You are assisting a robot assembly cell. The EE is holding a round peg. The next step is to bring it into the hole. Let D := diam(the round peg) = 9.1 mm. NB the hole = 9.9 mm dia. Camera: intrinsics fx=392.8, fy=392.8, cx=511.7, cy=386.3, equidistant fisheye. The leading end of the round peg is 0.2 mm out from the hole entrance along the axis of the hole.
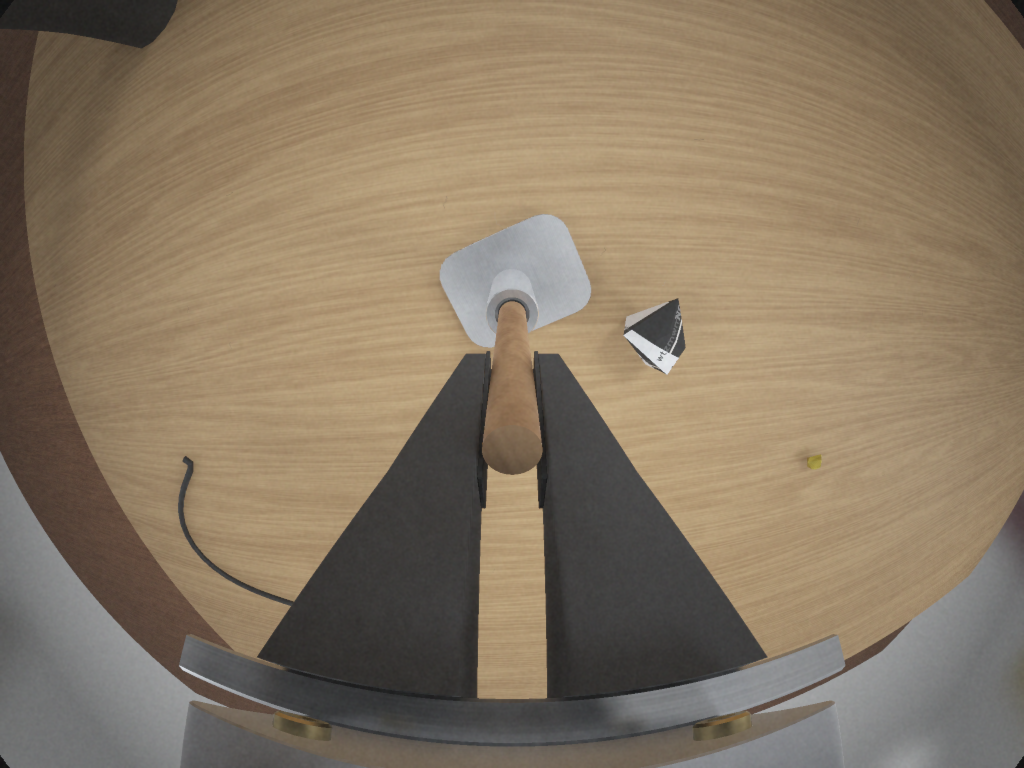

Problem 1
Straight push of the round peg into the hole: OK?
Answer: Yes. It's lined up and straight, so push it straight in.
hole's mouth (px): (512, 314)
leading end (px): (512, 314)
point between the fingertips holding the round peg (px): (512, 368)
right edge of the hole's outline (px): (526, 314)
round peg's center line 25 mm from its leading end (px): (512, 336)
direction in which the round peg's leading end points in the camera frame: [0.00, -0.42, 0.91]
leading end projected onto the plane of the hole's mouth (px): (512, 314)
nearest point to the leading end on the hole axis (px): (512, 314)
